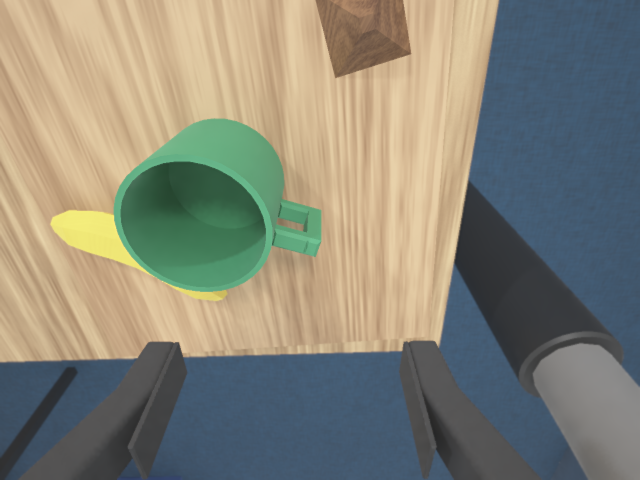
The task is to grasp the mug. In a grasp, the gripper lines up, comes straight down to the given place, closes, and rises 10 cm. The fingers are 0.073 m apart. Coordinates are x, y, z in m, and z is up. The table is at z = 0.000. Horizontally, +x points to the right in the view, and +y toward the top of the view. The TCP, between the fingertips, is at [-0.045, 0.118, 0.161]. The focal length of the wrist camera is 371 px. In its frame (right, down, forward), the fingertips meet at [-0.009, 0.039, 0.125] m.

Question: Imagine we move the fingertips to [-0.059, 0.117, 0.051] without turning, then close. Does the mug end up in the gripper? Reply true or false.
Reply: true

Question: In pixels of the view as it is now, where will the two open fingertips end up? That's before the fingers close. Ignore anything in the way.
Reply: [219, 213] and [342, 212]

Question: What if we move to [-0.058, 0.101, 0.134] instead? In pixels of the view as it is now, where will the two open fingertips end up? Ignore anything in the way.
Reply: [182, 336] and [354, 335]

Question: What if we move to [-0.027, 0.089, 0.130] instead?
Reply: [258, 350] and [421, 349]

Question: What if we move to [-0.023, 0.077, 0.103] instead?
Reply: [275, 326] and [414, 326]

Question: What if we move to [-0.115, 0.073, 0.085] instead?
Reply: [119, 310] and [246, 309]

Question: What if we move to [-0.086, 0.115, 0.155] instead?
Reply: [78, 351] and [283, 350]

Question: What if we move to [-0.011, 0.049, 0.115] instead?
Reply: [299, 381] and [435, 380]

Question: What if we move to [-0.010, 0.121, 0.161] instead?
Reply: [287, 351] and [507, 350]

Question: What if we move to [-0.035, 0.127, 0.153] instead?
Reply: [215, 322] and [428, 322]
